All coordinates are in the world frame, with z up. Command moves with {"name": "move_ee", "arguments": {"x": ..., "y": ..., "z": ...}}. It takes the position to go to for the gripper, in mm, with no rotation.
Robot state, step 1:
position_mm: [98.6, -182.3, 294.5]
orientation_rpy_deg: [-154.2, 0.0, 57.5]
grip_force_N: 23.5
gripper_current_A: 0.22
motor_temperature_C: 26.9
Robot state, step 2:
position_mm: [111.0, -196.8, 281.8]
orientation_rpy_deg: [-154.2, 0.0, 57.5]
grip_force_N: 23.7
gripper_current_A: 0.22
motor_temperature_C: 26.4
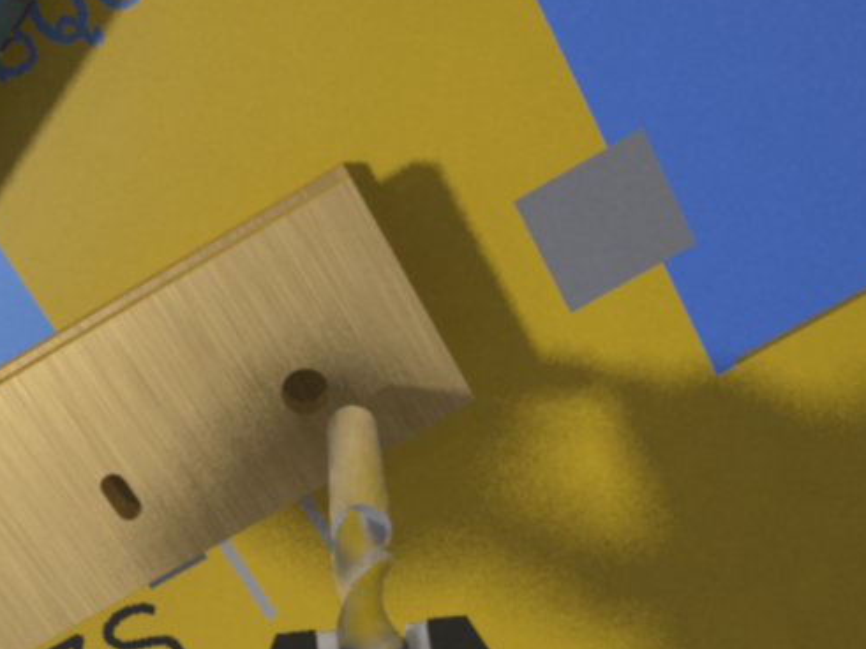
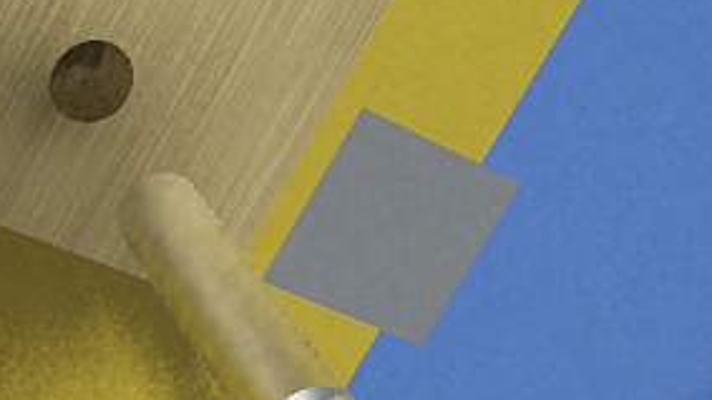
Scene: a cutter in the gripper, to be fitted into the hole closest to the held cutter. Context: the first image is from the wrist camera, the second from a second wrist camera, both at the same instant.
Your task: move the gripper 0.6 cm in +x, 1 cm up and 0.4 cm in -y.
{"name": "move_ee", "arguments": {"x": 117.0, "y": -200.8, "z": 291.8}}
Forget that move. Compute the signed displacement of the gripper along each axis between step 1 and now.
[12.4, -14.5, -12.7]
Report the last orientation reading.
[-154.2, 0.0, 57.5]
